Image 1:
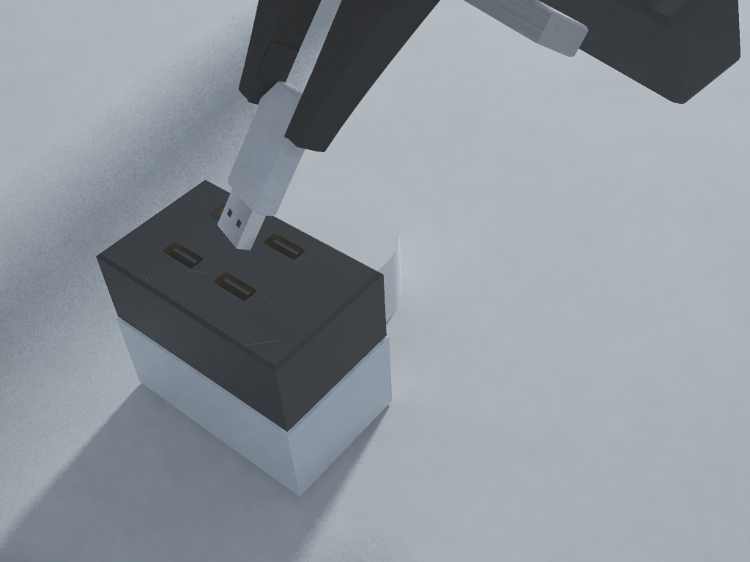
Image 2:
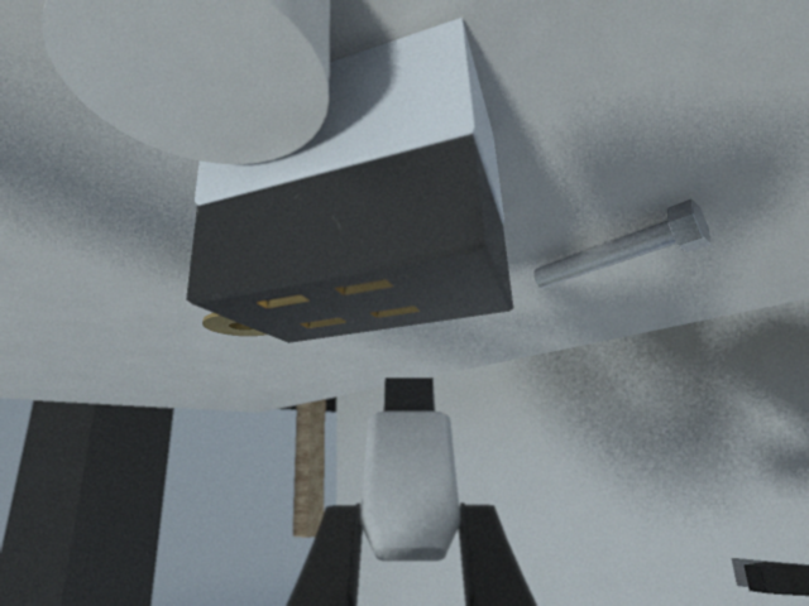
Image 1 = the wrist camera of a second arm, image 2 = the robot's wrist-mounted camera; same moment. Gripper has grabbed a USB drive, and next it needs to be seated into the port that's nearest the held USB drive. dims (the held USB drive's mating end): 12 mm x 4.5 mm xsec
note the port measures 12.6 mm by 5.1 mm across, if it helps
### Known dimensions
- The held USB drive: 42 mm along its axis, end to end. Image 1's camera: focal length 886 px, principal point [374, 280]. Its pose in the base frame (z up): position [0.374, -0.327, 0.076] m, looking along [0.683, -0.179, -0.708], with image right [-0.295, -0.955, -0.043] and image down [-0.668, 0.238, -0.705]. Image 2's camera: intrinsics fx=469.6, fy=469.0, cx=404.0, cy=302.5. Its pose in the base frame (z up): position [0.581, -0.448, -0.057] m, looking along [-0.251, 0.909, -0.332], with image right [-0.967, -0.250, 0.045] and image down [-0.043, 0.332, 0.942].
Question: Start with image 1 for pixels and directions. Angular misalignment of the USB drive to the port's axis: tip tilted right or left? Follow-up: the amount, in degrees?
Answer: Left, 32°

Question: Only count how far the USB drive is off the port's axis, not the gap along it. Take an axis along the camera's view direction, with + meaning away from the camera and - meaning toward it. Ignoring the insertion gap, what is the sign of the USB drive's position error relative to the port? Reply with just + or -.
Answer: -

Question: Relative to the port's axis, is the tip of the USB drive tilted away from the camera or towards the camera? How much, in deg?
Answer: Towards, 14°

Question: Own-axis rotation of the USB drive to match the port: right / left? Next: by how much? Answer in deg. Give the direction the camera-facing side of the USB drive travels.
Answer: Right, 20°

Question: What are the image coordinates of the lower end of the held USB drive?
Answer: [233, 238]

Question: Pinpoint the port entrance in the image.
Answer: [234, 286]

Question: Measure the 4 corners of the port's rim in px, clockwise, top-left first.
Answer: [212, 281], [225, 271], [257, 290], [244, 301]

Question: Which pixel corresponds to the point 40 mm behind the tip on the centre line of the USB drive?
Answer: [293, 98]

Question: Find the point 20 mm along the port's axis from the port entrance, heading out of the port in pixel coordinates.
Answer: [223, 232]

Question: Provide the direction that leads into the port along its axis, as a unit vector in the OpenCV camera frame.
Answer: [0.04, 0.71, 0.71]

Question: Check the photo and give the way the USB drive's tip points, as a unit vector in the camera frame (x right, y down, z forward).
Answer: [-0.42, 0.83, 0.37]

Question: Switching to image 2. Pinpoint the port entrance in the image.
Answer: [394, 312]

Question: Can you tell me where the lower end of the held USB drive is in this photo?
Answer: [409, 383]

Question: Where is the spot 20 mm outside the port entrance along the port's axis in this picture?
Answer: [397, 387]

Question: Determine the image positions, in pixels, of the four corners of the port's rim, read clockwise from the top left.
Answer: [369, 312], [414, 305], [420, 311], [376, 318]

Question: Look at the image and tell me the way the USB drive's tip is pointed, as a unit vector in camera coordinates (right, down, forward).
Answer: [0.00, -0.59, 0.80]

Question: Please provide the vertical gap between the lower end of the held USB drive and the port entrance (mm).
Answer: 19 mm

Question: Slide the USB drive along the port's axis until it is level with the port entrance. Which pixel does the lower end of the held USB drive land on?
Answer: [405, 309]

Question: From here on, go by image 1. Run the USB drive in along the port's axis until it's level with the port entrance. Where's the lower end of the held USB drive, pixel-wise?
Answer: [244, 290]
